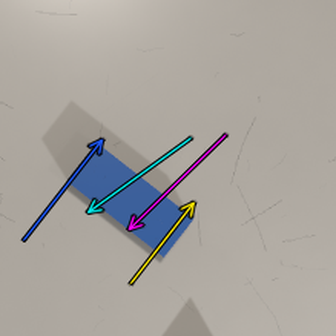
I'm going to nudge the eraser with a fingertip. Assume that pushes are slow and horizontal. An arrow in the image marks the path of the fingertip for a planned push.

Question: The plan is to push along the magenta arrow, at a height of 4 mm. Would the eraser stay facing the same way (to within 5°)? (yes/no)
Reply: no
